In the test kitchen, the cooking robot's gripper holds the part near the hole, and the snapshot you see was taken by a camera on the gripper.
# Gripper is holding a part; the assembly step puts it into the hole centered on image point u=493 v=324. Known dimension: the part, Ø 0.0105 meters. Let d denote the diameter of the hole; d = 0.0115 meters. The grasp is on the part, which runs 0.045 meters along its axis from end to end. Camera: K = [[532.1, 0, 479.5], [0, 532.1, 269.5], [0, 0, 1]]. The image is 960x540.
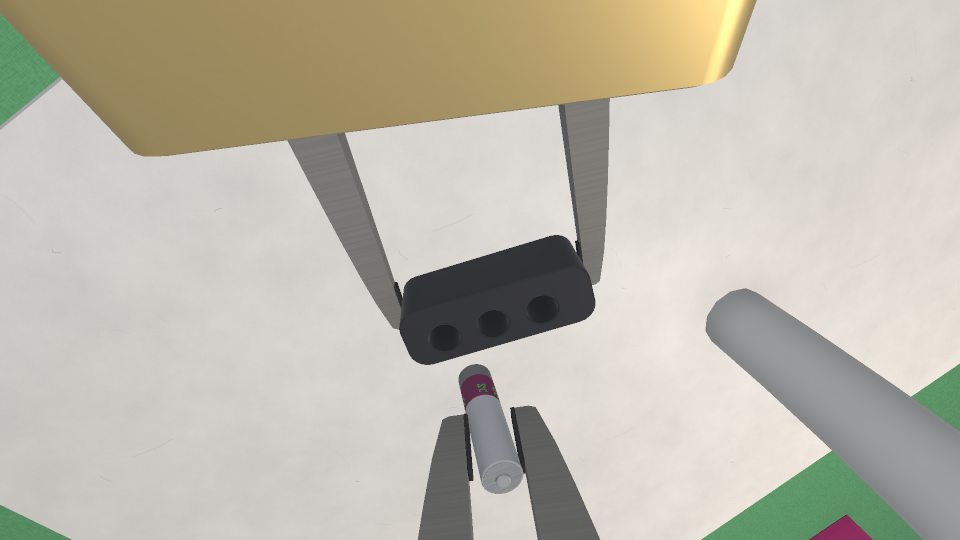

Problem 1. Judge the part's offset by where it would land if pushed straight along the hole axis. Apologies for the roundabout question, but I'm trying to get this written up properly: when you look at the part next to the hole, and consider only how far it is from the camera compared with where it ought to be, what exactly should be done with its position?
Move it closer to the camera
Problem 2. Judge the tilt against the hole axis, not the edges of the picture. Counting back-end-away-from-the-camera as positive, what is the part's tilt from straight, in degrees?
-4 degrees
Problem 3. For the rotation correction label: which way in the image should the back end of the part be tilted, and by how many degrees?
Left, 6°
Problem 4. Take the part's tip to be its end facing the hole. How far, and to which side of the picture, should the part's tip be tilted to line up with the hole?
6° to the right
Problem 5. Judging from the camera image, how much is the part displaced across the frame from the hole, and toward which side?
8.8 mm toward the left
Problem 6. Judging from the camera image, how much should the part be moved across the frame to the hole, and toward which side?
8.8 mm toward the right
